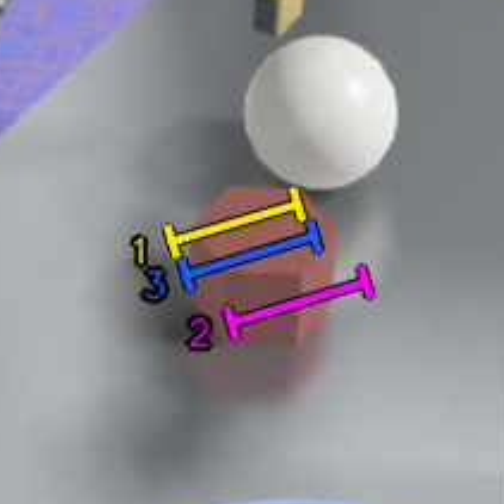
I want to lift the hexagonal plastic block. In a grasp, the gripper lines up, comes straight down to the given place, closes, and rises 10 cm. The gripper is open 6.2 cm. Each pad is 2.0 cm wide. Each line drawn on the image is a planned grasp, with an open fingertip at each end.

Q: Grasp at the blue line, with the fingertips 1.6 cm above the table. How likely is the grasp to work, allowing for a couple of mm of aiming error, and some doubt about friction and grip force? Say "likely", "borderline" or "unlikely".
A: likely
